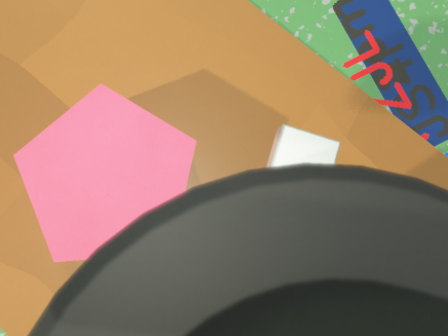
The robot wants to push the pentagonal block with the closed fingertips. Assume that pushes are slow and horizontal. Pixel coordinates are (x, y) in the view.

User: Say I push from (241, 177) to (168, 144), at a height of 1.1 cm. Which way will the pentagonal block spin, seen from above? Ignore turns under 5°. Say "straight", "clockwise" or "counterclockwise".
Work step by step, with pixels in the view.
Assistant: In the view, it goes mostly left.
The center of mass is at (111, 181).
The push's line passes above the center of mass.
Pushing left, above the center of mass, turns it counterclockwise.
Answer: counterclockwise
